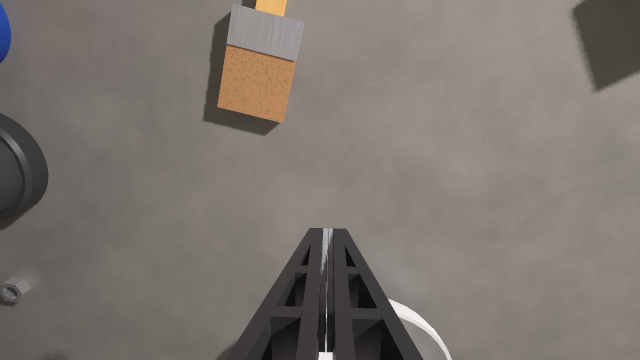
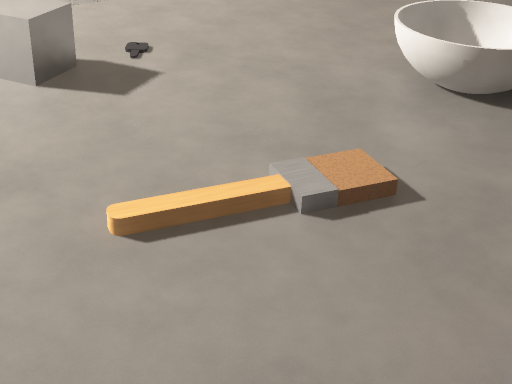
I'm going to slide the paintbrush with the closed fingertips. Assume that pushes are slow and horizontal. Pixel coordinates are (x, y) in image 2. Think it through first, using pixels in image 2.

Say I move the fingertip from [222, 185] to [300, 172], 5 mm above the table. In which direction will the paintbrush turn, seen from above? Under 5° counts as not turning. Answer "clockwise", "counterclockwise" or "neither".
Center of mass: [281, 188]
Looking along the push, its line passes 19 mm left of the center of mass.
Pushing on the left turns it clockwise.
Answer: clockwise
